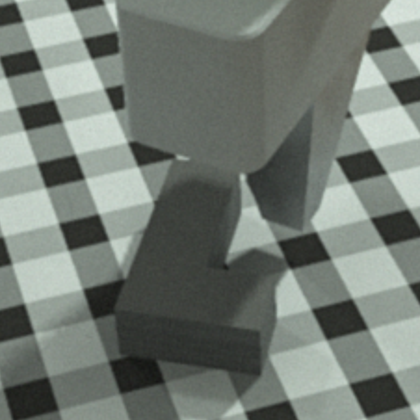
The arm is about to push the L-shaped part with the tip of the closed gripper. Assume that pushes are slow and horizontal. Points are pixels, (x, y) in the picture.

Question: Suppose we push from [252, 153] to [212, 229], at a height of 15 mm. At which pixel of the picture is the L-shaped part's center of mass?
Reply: [193, 272]

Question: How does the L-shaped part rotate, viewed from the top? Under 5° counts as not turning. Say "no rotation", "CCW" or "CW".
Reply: no rotation
